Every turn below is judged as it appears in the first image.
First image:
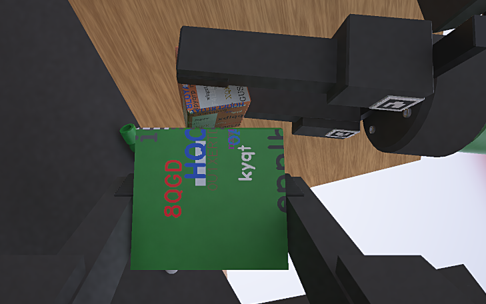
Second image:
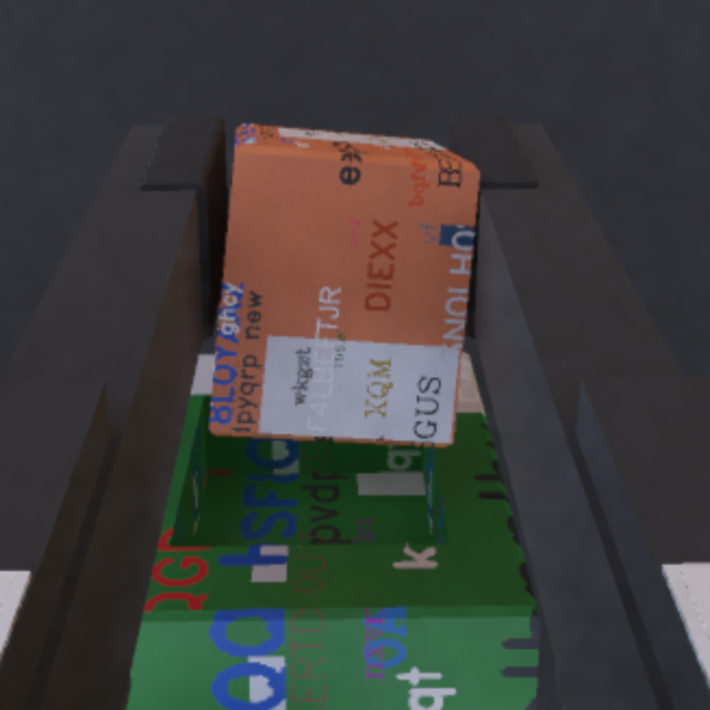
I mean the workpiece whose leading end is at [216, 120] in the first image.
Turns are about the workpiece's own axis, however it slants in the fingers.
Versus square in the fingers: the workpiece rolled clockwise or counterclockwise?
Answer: clockwise
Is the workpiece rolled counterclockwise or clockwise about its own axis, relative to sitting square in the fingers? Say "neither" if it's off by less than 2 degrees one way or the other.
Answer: clockwise
